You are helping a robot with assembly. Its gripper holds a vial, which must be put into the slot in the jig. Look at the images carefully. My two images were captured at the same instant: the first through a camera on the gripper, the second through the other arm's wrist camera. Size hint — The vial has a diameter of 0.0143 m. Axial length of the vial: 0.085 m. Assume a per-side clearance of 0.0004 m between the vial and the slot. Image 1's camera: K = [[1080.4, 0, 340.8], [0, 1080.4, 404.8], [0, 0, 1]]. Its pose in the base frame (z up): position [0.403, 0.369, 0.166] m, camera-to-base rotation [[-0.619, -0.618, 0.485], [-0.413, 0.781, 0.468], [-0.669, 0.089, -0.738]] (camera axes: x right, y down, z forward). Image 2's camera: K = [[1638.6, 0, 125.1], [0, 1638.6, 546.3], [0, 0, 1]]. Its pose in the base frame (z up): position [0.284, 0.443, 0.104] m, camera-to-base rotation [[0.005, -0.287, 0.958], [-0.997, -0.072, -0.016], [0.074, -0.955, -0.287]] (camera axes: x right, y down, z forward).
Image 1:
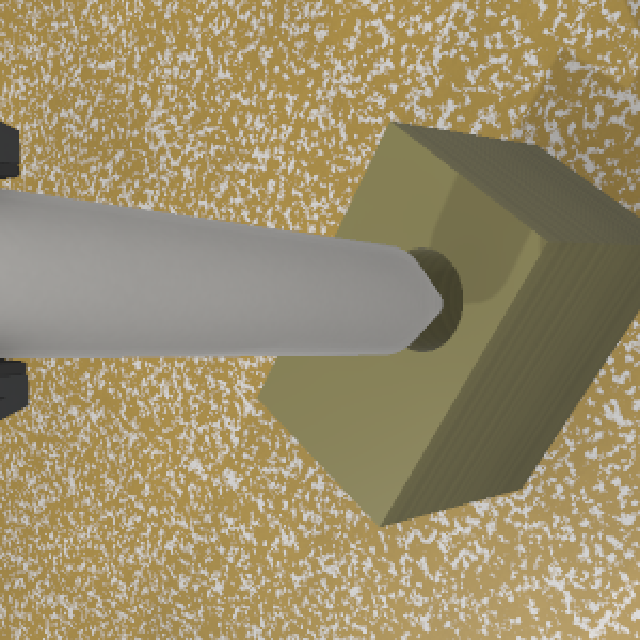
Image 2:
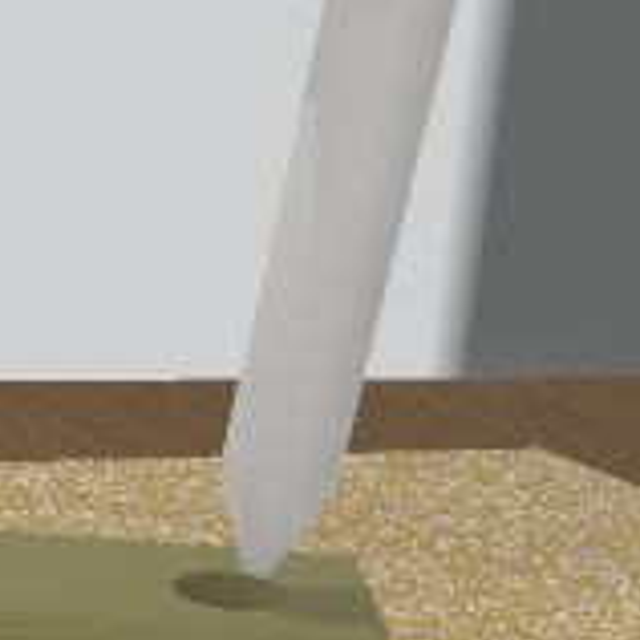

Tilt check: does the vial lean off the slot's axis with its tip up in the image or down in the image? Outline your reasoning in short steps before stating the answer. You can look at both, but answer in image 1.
Tip at [431, 303]
50 mm back along its center line: [184, 286]
If it were straight, that would be at [143, 313]
The difference has a component of 24.8 px up in the image
At about 9.71 px/mm, that's 24.8 / 9.71 = 2.6 mm
Its rear end leans asin(2.6 / 50) = 3° that way, so its tip points down in the image
Answer: Down
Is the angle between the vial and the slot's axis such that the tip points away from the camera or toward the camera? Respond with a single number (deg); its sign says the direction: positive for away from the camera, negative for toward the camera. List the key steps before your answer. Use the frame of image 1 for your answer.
If it were straight, the vial would be seen about 37° from end-on
It's seen about 30° from end-on
Its rear end leans 37 - 30 = 7° toward the camera, so its tip points away from the camera
Answer: 7
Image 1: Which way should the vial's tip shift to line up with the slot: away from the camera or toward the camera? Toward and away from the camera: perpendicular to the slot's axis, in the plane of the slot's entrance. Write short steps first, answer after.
Image 1: tip at [431, 303], slot at [421, 300]
Image 2: tip at [255, 571], slot at [230, 590]
Let g be the gap along the axis, d the offset away from image 1's camera, and s the offset downward in image 1
s ≈ 0.6 mm
In image 1 it looks -1.5 mm out along the axis: 0.61 g + 0.79 d = -1.5
In image 2 it looks 2.6 mm out along the axis: 0.95 g + 0.23 d - 0.2 s = 2.6
Solving: g = 4.1 mm, d = -5.1 mm
Answer: Away
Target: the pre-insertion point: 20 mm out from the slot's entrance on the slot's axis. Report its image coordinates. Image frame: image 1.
[327, 302]
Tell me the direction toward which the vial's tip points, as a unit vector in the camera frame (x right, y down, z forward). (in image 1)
[0.57, -0.04, 0.82]
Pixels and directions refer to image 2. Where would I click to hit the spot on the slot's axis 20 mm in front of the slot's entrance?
[245, 436]
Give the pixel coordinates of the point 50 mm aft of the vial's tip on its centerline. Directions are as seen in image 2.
[350, 168]
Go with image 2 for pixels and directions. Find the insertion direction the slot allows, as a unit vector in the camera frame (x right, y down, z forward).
[-0.07, 0.96, 0.29]
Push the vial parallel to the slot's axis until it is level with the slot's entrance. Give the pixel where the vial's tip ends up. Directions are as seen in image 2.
[252, 602]
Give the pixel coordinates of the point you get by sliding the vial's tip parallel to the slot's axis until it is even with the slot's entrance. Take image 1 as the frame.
[449, 303]
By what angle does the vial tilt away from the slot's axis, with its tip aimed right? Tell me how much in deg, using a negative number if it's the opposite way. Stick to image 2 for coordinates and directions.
-7
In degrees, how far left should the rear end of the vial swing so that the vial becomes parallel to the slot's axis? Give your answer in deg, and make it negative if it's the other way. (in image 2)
7
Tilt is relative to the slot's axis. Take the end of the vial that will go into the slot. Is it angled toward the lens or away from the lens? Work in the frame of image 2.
Away from the lens
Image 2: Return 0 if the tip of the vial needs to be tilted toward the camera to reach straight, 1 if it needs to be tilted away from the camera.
0
